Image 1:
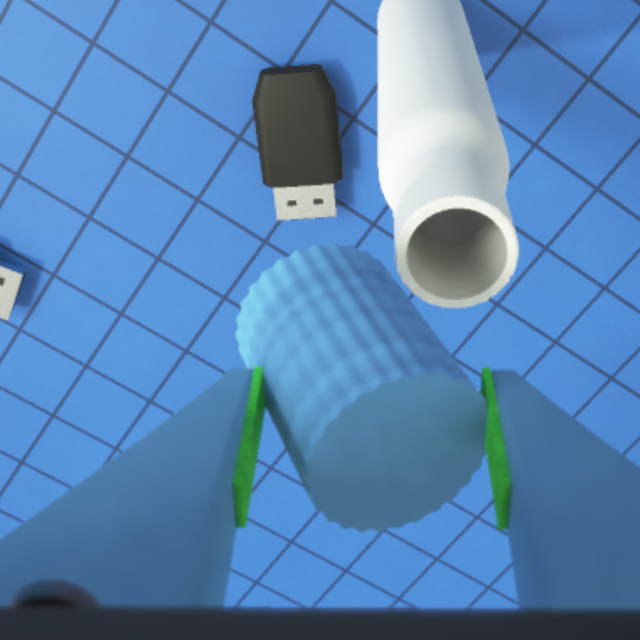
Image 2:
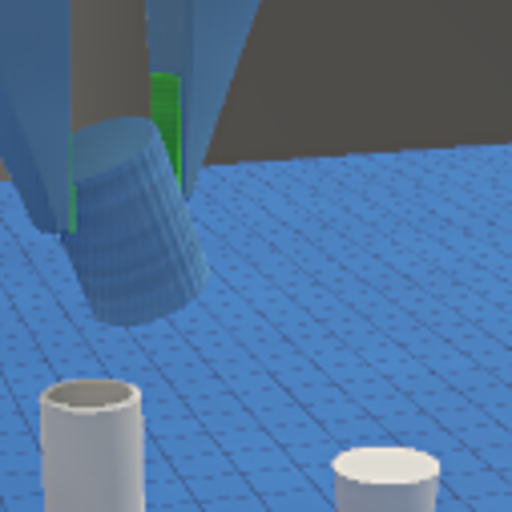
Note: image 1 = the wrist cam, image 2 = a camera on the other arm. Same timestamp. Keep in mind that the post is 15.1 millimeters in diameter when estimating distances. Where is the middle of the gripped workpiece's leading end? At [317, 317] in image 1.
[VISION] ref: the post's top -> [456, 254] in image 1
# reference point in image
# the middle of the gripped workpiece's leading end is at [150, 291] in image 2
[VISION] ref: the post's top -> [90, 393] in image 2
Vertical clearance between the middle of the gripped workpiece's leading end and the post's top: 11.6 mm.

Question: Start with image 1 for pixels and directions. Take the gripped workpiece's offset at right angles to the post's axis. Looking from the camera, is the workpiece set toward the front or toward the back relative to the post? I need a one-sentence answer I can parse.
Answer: It is set toward the back.
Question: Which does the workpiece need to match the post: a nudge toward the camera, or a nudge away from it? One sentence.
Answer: It needs a nudge toward the camera.
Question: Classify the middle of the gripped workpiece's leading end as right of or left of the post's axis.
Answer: left
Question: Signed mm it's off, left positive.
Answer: 17 mm
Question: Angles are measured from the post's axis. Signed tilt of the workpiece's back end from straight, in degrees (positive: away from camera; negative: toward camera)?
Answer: +6°
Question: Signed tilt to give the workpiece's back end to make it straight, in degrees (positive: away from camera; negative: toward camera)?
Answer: -6°
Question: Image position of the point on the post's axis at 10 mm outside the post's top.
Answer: [462, 293]
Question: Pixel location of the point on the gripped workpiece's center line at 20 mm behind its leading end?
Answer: [382, 424]
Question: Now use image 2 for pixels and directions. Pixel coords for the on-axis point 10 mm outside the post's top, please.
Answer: [88, 328]
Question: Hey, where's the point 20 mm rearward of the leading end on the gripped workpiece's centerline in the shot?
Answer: [106, 178]
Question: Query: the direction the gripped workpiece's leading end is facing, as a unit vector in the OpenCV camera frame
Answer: [0.35, 0.80, 0.49]
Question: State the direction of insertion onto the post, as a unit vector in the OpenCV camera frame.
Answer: [0.04, 0.94, 0.33]
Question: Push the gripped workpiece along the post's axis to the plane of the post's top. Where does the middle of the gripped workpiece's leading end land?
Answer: [152, 363]
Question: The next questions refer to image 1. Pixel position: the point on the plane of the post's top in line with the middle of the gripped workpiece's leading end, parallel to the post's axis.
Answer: [322, 272]
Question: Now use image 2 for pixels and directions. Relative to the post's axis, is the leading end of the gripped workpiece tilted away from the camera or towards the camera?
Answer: away
